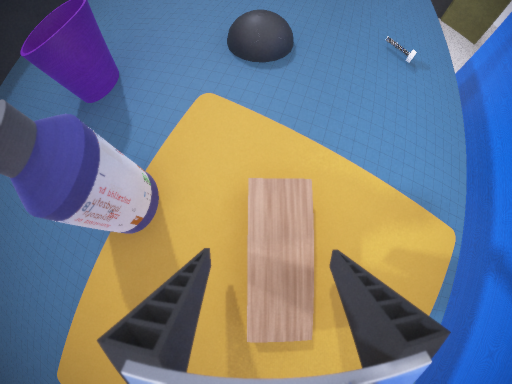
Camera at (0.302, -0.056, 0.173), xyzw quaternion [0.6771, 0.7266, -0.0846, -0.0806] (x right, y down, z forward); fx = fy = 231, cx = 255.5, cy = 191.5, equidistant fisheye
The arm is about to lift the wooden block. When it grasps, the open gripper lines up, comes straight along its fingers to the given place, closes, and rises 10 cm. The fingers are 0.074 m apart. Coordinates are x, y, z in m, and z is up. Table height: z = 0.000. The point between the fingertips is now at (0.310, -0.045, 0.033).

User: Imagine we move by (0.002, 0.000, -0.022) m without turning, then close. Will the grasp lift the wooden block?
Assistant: Yes

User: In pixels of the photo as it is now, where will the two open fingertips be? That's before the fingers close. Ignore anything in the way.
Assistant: (216, 258) and (321, 259)

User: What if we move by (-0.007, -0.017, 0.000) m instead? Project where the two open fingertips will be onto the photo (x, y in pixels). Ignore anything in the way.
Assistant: (185, 243) and (305, 246)

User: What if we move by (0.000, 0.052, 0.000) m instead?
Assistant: (295, 263) and (398, 256)
